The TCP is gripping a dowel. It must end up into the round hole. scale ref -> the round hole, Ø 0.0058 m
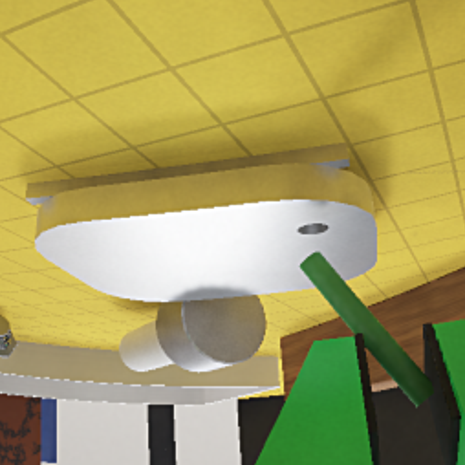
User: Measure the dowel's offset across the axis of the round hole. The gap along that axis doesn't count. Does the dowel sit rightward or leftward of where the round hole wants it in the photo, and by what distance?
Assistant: Leftward, 1.1 mm

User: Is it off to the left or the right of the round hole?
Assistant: left

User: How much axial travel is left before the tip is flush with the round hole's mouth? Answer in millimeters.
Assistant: 6.9 mm

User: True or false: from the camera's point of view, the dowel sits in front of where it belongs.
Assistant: True

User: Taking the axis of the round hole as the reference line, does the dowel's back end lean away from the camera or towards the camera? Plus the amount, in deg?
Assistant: 3 deg towards

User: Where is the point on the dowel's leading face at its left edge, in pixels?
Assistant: (299, 267)

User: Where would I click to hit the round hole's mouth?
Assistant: (313, 229)

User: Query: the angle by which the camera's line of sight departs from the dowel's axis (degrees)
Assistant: 73

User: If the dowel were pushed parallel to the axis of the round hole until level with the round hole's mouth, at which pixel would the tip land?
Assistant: (306, 222)

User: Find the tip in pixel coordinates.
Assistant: (309, 259)

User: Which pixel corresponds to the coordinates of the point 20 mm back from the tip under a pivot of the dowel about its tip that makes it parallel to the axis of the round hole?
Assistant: (321, 374)

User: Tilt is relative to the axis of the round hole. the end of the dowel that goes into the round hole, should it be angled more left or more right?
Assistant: right

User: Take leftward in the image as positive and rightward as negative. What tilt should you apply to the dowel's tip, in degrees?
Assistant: -32°

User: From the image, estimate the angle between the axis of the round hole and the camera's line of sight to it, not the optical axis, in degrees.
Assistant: 70
